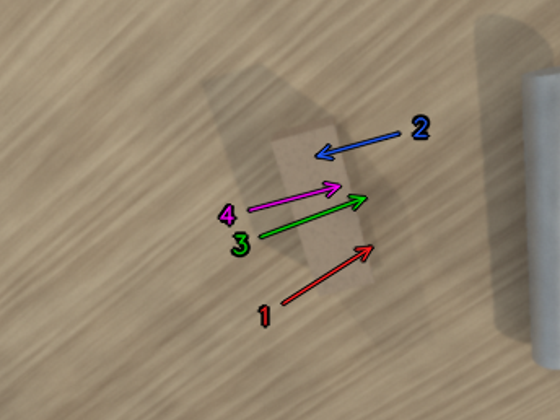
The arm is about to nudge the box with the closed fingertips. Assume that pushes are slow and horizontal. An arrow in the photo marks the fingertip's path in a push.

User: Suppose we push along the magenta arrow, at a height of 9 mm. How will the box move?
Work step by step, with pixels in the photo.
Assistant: The push goes from (249, 210) to (338, 186).
In the photo, it goes mostly right.
The center of mass is at (325, 208).
The push's line passes above the center of mass.
Pushing right, above the center of mass, turns it clockwise.
Answer: It slides, and turns clockwise by about 35° (seen from above).
